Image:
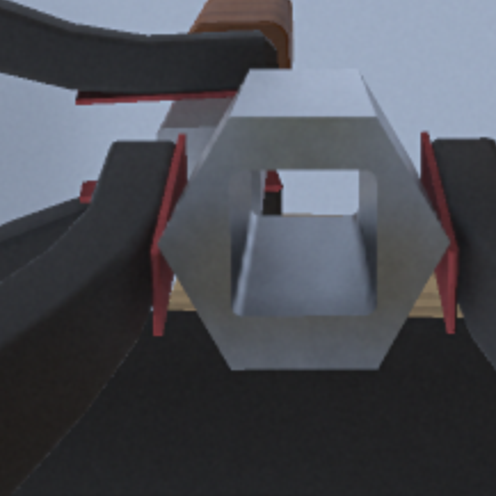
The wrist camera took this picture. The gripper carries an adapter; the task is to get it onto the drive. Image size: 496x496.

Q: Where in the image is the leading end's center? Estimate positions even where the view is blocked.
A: [304, 162]

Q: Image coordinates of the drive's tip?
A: [209, 177]

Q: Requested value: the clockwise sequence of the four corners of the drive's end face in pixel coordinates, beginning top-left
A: [156, 128], [258, 125], [261, 225], [160, 228]

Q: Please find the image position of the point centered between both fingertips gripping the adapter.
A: [303, 167]

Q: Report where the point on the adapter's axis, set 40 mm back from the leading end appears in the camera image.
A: [303, 238]

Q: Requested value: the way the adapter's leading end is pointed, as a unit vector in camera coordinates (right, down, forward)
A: [0.00, -0.03, 1.00]

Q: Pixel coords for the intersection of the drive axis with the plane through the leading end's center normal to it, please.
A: [207, 184]

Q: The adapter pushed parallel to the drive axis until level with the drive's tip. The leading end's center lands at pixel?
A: [304, 155]

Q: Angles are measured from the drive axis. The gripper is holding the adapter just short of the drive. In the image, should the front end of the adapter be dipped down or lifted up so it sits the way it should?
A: up

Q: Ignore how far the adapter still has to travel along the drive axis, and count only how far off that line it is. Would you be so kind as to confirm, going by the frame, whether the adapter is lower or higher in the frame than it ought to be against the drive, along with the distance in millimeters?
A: Higher, 2.8 mm

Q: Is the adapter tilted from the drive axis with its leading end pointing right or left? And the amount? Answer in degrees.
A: 0 deg
